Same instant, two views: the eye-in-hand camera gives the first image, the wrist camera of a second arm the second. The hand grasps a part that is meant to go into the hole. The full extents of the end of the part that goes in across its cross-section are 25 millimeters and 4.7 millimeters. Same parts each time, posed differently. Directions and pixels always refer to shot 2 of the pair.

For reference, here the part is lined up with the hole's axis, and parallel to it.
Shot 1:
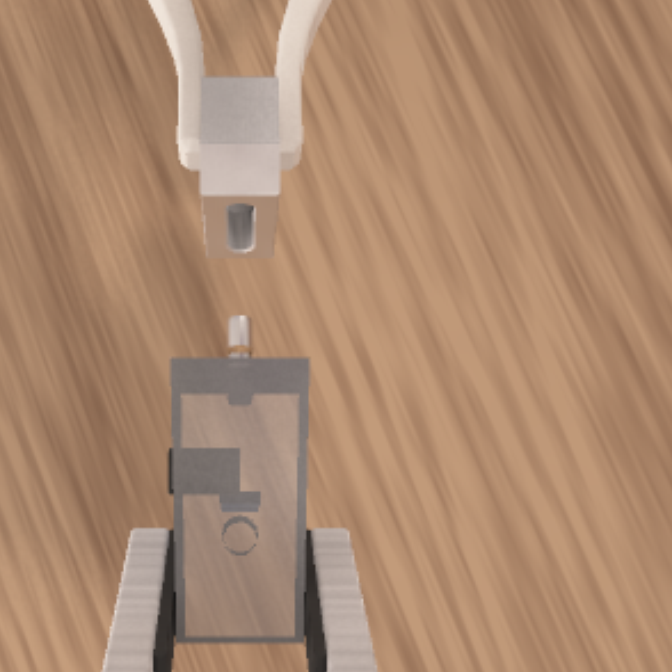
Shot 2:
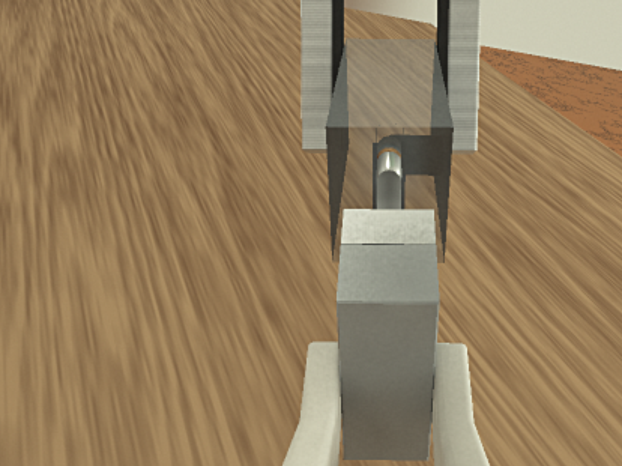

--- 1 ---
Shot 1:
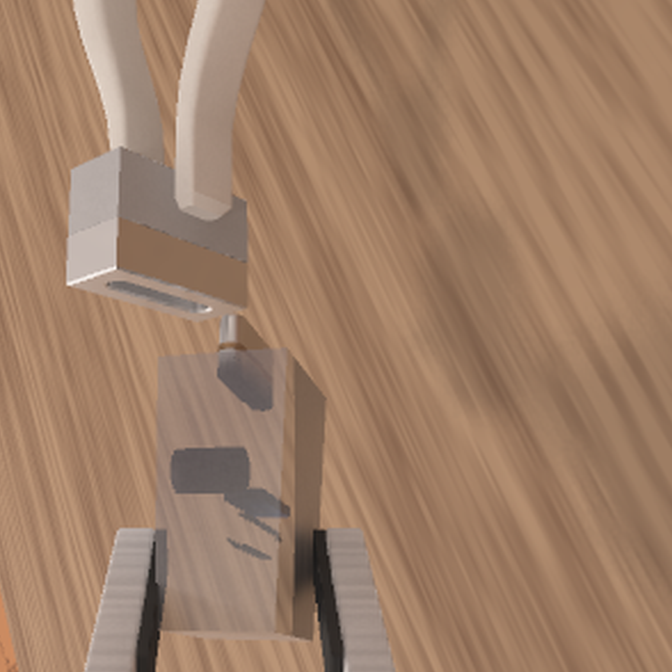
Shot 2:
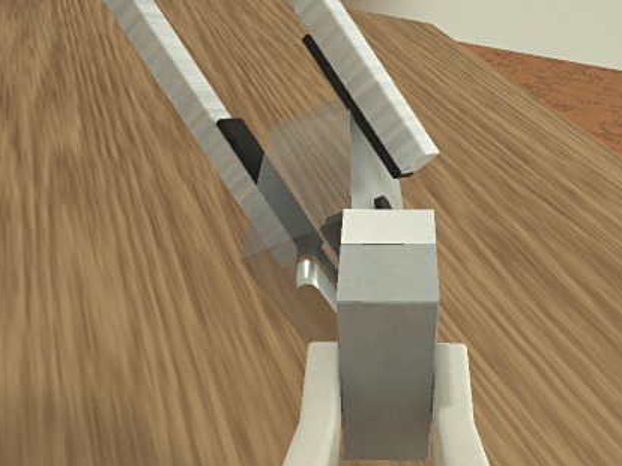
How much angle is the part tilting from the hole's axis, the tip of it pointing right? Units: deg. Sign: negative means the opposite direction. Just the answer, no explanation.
+2
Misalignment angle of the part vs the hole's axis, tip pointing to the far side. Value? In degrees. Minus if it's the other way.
+5
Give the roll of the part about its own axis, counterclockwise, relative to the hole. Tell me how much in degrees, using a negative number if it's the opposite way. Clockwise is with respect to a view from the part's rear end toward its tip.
-25
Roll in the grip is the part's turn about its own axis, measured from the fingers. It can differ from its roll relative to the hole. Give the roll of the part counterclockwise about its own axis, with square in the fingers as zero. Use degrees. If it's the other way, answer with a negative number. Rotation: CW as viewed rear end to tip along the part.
+17
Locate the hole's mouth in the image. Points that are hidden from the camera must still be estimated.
(387, 292)
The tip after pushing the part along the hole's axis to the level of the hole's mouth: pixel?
(330, 348)
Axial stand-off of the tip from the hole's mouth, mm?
7 mm

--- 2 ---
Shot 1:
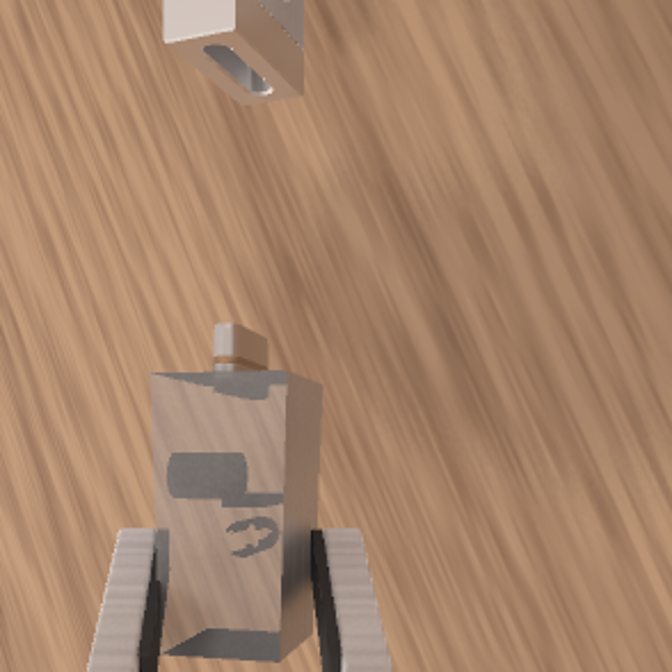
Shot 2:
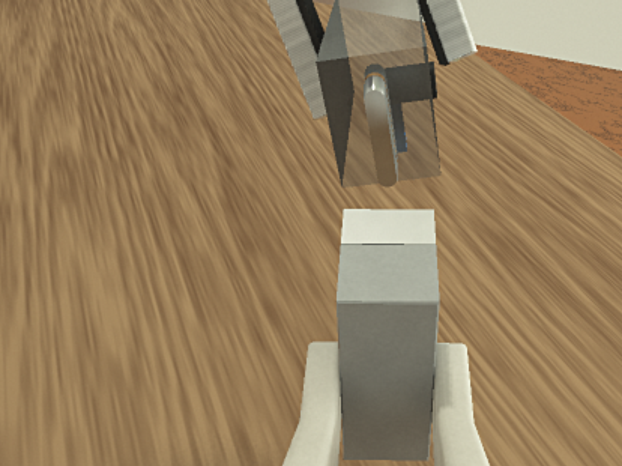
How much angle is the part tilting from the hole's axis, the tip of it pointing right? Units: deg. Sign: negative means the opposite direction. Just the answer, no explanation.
0
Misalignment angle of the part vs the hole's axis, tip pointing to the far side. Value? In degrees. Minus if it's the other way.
0
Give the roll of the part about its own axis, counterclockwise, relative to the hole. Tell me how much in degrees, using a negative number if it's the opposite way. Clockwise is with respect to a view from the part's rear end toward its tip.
-8
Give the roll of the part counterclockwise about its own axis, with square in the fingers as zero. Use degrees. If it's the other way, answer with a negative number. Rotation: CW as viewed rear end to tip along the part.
+16
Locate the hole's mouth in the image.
(387, 292)
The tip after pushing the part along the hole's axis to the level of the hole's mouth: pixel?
(377, 286)
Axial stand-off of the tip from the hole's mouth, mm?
52 mm

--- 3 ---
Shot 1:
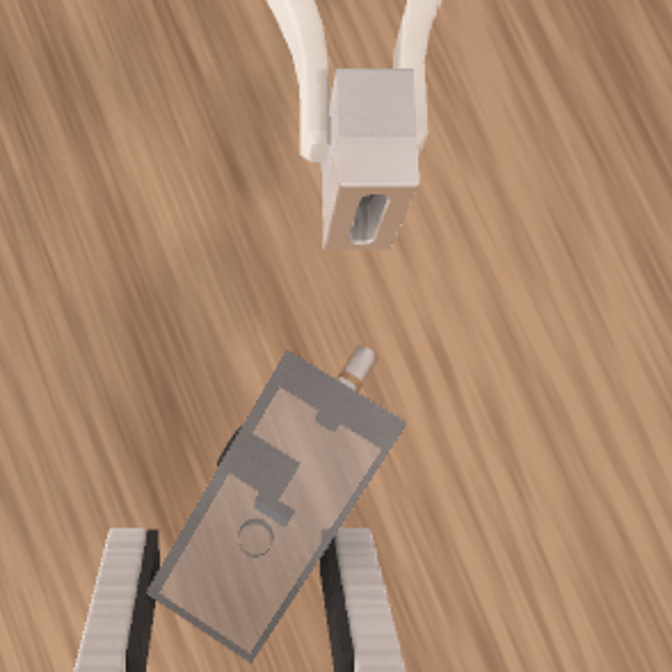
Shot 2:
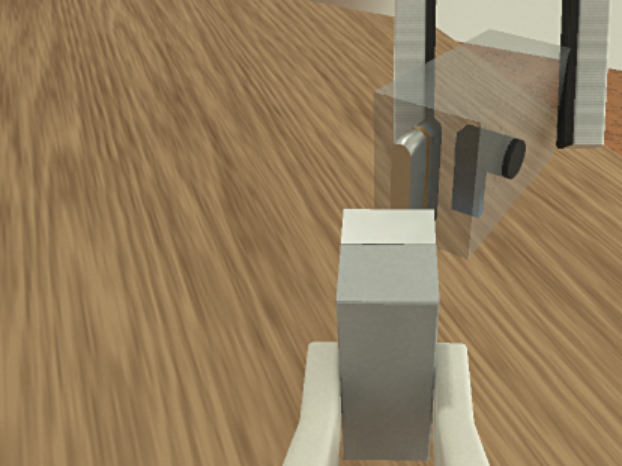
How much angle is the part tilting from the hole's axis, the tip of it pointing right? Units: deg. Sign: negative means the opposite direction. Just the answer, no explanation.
-32
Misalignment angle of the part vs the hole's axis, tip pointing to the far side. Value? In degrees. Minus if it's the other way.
-1
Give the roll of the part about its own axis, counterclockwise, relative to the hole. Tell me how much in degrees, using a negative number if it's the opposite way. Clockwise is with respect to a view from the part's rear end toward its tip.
0
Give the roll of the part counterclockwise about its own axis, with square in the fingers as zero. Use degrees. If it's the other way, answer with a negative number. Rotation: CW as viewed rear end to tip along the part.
0
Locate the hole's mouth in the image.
(387, 292)
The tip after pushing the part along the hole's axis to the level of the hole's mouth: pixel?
(400, 289)
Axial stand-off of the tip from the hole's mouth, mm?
30 mm
